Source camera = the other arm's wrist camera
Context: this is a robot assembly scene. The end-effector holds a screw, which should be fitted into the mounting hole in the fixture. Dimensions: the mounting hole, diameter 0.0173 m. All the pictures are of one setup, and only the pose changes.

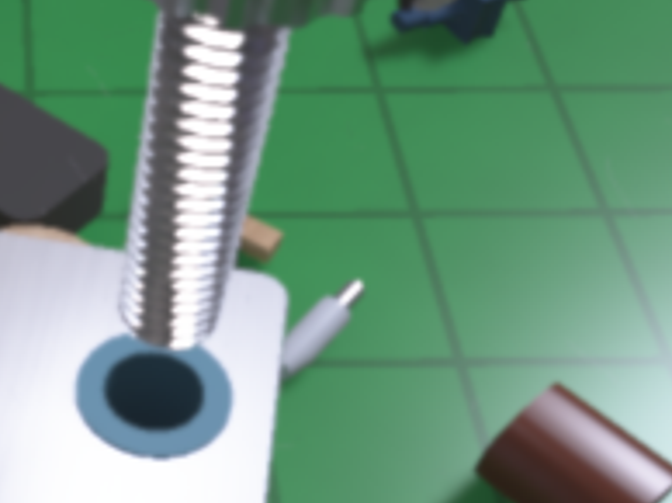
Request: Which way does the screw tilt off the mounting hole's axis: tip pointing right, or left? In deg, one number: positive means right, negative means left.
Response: 0
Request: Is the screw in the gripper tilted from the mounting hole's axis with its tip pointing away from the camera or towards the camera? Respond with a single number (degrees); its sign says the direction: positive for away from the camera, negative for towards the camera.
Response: 0
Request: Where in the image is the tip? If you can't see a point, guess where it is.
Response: [168, 313]

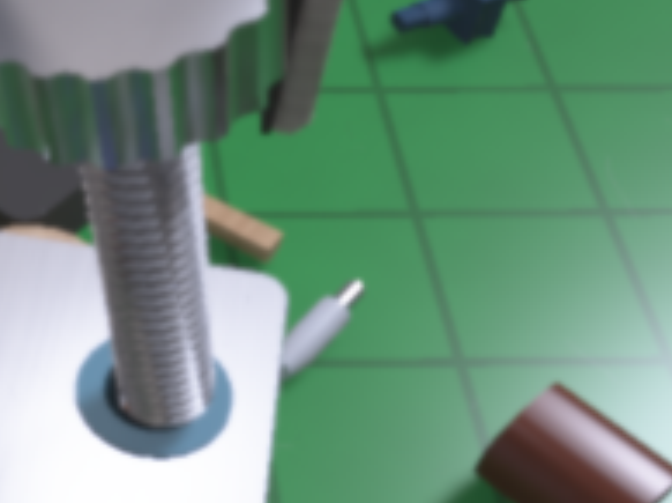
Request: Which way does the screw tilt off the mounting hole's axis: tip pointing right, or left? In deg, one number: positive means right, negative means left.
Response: +11
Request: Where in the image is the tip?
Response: [167, 391]

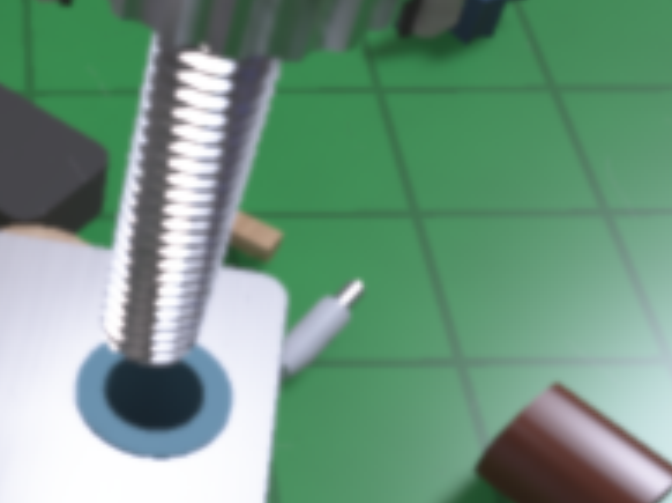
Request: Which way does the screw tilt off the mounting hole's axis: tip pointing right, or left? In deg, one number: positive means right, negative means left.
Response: -3
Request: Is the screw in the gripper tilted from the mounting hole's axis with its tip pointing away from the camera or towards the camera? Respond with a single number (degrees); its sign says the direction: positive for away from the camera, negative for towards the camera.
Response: 0
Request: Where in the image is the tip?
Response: [149, 327]

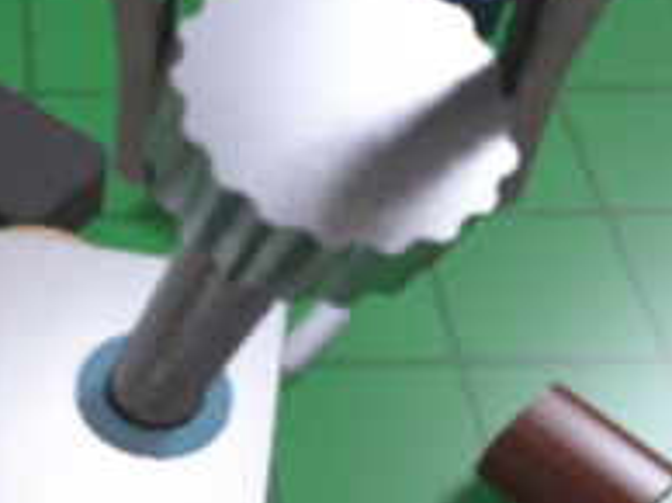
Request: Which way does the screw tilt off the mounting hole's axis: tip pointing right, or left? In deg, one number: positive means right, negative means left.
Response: -11
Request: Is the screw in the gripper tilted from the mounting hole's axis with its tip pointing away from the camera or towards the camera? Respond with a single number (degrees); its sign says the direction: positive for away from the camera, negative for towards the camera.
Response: +12
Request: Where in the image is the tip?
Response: [155, 382]

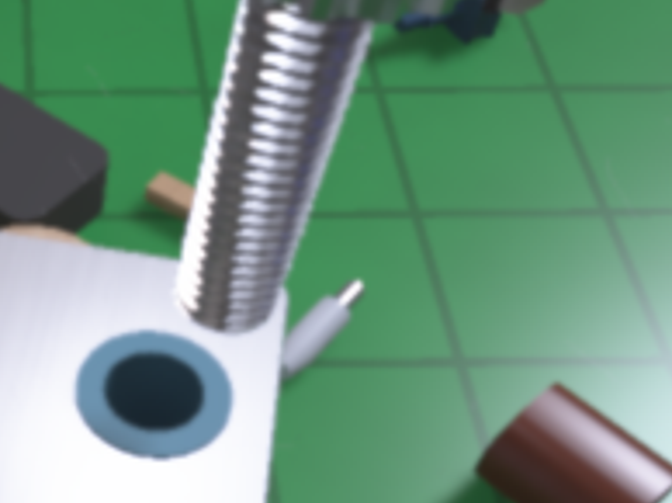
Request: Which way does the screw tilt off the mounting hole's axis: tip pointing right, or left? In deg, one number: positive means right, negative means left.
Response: -1
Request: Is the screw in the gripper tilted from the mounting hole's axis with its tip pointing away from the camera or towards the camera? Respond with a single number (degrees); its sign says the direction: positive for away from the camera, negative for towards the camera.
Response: +2
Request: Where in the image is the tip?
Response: [224, 297]

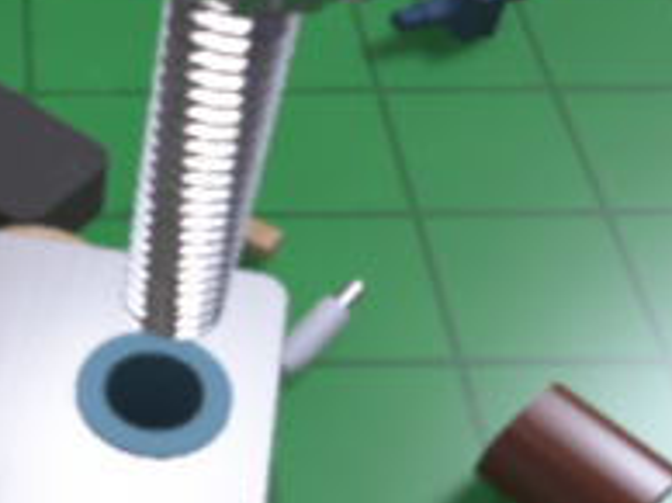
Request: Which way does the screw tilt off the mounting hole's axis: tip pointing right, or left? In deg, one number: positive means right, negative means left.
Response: 0
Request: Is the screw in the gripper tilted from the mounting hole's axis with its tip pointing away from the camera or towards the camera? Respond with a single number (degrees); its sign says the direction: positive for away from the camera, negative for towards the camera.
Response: 0
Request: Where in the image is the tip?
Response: [172, 303]

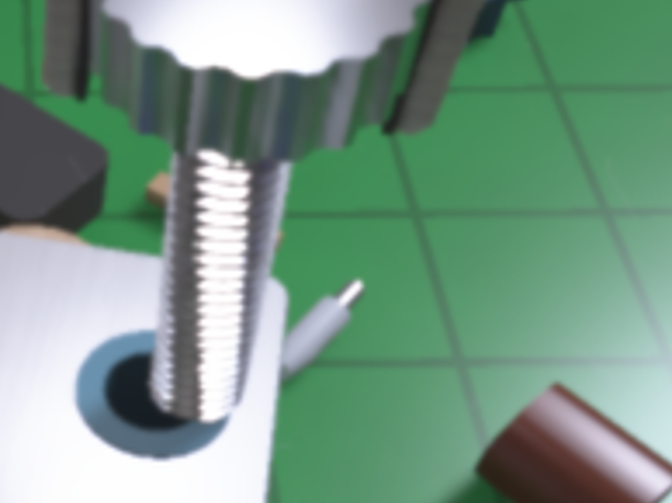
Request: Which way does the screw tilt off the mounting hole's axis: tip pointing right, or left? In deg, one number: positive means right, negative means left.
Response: +3
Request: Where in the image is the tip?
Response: [198, 386]

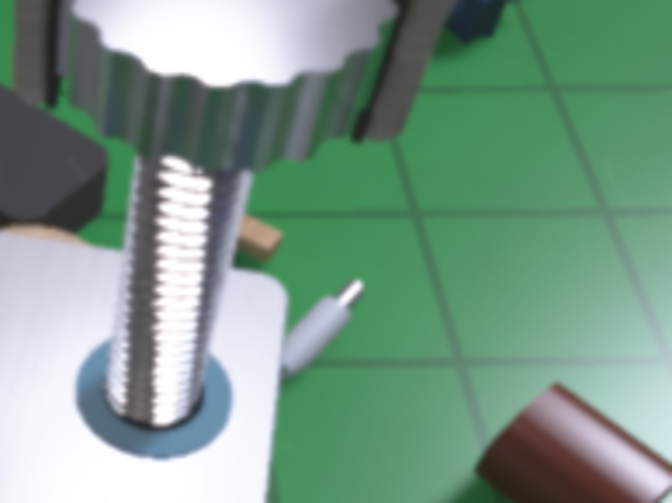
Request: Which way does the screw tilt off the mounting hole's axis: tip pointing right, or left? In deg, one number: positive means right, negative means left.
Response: 0
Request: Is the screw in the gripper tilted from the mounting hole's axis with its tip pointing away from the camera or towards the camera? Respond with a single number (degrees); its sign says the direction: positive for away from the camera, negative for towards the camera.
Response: 0
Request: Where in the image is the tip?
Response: [152, 389]
